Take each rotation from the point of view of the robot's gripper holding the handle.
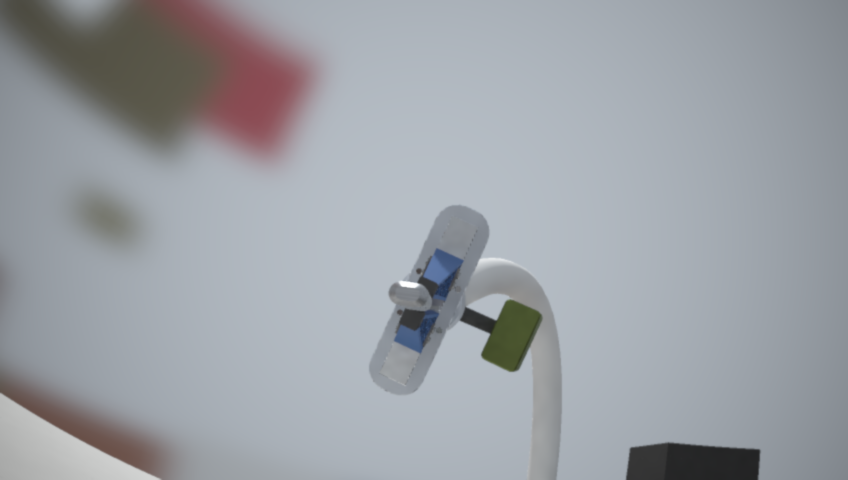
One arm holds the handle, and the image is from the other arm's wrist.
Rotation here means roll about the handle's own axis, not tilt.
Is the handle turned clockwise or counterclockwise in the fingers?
Clockwise
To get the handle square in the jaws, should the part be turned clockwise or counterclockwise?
Counterclockwise
